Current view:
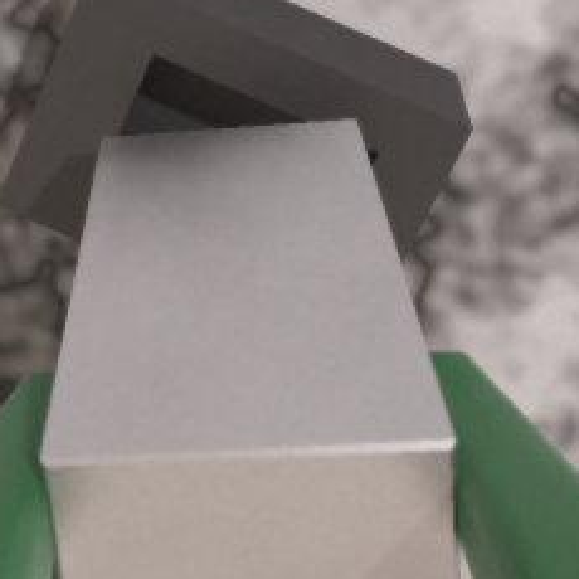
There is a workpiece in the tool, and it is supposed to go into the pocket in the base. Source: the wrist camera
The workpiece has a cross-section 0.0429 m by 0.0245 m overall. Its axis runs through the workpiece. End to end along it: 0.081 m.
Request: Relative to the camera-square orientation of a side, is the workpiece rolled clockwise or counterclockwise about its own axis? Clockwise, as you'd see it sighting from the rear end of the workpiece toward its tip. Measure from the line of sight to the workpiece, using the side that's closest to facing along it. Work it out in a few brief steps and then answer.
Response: Across its tip, its midline runs from (113, 200) to (355, 183)
Square to the camera, that would run from (113, 196) to (356, 187)
So it's rolled about 2° counterclockwise
Answer: counterclockwise
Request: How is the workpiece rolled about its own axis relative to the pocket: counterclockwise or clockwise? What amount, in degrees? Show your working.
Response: Across its tip, its midline runs from (113, 200) to (355, 183)
Matched to the pocket, that would run from (121, 148) to (345, 235)
So it's rolled about 28° counterclockwise
Answer: 28° counterclockwise
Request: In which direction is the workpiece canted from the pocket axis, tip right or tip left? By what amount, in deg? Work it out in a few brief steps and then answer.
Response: Tip at (233, 192)
50 mm back along its center line: (243, 371)
If it were straight, that would be at (201, 355)
The difference has a component of 44.1 px right
At about 7.72 px/mm, that's 44.1 / 7.72 = 5.7 mm
Its rear end leans asin(5.7 / 50) = 7° that way, so its tip points left
Answer: 7° left
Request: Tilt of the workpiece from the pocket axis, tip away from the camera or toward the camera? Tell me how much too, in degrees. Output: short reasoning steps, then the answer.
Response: If it were straight, the workpiece would be seen about 26° from end-on
It's seen about 28° from end-on
Its rear end leans 28 - 26 = 2° away from the camera, so its tip points toward the camera
Answer: 2° toward
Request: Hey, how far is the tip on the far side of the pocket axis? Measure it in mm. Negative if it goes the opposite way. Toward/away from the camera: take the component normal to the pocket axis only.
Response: -0.2
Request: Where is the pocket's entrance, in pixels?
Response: (237, 162)
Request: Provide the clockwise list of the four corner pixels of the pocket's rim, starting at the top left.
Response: (153, 54), (379, 152), (320, 268), (102, 171)
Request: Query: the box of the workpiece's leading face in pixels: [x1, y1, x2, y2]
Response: [106, 121, 359, 259]
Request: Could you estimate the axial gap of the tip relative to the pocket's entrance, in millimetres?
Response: 12.9
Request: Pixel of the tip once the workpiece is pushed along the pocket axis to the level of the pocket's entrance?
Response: (239, 161)
